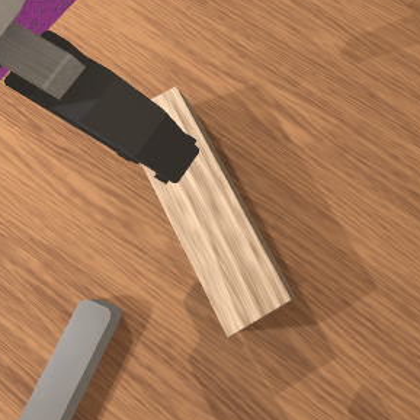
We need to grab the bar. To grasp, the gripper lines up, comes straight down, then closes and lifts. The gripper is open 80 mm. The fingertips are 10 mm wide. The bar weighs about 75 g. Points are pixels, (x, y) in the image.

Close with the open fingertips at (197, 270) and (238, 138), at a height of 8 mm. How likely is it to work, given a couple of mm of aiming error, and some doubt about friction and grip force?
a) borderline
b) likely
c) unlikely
a
